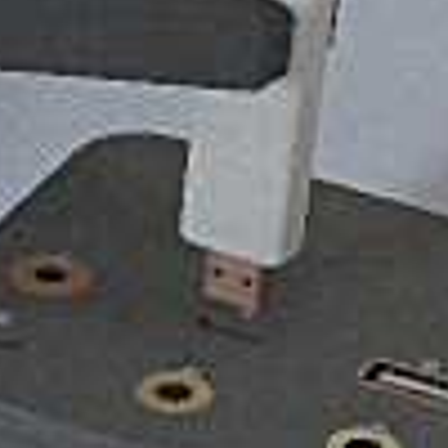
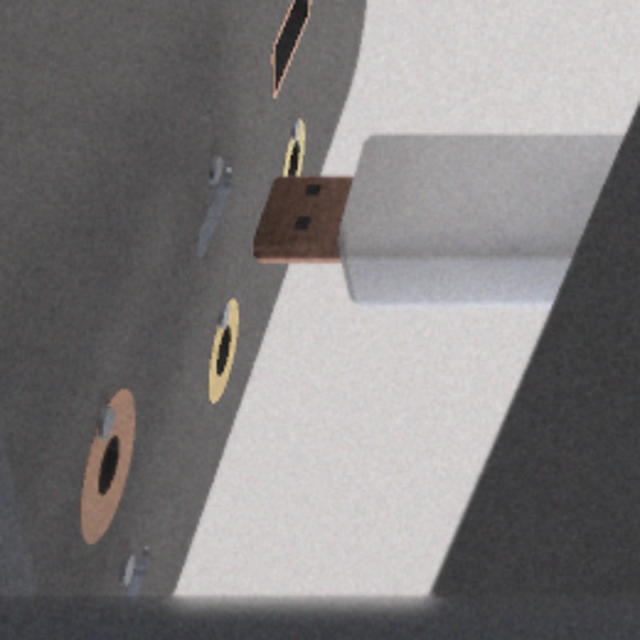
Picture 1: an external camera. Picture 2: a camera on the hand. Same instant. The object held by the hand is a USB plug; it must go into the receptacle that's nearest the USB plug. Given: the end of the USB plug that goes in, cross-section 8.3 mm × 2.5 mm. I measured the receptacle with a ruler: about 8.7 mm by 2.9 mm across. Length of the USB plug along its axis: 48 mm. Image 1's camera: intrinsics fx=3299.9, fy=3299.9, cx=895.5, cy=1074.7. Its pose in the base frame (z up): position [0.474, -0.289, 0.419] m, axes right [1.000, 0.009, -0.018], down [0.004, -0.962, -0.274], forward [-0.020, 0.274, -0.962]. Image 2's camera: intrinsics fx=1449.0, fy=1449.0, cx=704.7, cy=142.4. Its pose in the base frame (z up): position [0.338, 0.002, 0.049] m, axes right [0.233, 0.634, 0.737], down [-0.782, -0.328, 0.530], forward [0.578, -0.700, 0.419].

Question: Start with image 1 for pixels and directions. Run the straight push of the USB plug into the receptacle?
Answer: No. Tilt the USB plug's tail end 5 degrees left and 9 degrees toward the camera, pivoting on its leading end. Then slide it straight in.

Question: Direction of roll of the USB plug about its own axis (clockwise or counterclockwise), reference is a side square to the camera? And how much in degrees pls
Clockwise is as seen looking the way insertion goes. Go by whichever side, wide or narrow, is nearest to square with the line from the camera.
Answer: Can't tell exactly from this view: somewhere between 35 degrees clockwise and 6 degrees clockwise. A closer look or another angle would help.
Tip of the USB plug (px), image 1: (233, 301)
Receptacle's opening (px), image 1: (232, 329)
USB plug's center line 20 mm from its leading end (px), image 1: (253, 136)
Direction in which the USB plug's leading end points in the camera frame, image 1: [-0.23, 0.81, 0.54]
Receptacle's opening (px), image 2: (215, 211)
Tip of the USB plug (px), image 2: (266, 218)
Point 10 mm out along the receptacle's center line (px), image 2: (350, 230)
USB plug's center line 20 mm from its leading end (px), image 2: (533, 218)
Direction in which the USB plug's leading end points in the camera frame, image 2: [-1.00, 0.00, 0.00]
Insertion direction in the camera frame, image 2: [-0.98, -0.15, -0.09]
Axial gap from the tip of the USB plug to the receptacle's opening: 3.8 mm
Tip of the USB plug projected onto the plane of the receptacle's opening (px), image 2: (215, 211)
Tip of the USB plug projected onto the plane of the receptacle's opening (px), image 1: (232, 329)
